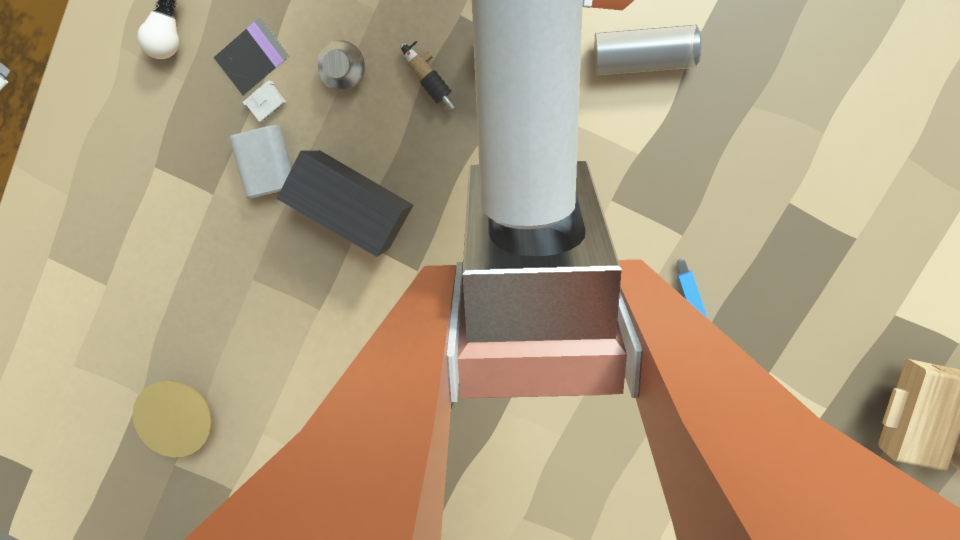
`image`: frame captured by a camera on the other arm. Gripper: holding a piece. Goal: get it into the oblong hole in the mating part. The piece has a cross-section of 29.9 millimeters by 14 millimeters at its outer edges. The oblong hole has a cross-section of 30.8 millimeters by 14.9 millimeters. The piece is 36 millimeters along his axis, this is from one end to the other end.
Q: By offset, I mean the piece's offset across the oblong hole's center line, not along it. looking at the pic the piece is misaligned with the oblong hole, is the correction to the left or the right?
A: to the right
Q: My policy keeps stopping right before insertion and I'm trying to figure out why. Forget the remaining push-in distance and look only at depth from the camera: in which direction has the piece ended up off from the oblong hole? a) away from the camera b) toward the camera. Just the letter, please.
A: b
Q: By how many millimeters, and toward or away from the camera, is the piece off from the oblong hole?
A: 1 mm toward the camera.
